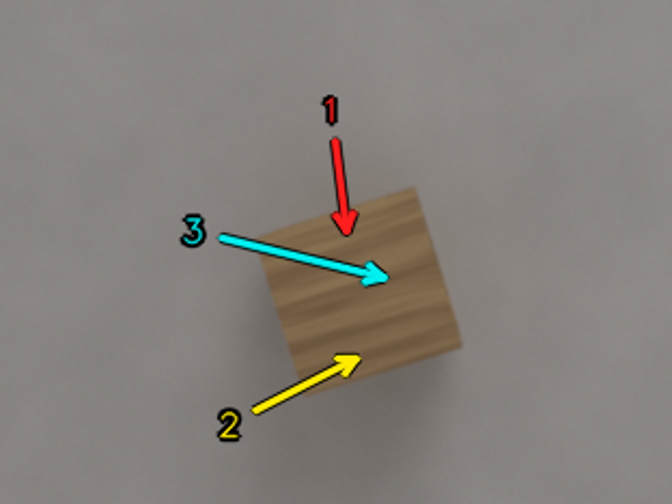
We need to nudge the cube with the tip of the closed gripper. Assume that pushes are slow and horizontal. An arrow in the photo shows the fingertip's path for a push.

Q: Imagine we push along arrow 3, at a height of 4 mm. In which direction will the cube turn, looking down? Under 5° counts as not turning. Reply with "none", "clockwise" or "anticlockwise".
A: clockwise
